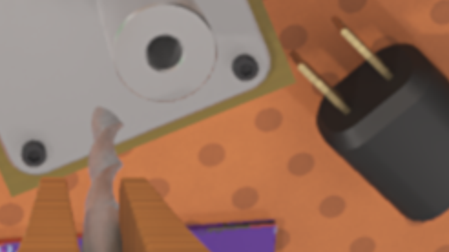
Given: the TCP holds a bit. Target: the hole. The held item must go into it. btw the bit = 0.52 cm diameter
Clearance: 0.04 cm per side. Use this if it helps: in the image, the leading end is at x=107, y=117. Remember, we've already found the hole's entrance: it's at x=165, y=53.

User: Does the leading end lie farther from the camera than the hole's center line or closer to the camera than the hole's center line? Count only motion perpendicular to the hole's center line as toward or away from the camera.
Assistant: farther
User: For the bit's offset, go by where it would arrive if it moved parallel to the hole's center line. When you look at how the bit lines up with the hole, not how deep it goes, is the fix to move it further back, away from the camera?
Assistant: No
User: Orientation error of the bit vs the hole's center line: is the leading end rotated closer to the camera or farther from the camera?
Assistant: farther
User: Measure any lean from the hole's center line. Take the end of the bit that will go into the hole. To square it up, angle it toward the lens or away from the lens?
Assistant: Toward the lens
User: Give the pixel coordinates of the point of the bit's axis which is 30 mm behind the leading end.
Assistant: x=103, y=215
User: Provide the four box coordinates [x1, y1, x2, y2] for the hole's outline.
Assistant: [147, 36, 182, 70]
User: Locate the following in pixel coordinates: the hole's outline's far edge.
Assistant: x=170, y=69
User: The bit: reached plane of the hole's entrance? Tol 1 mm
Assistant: no
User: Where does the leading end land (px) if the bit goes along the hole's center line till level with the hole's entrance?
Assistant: x=105, y=107
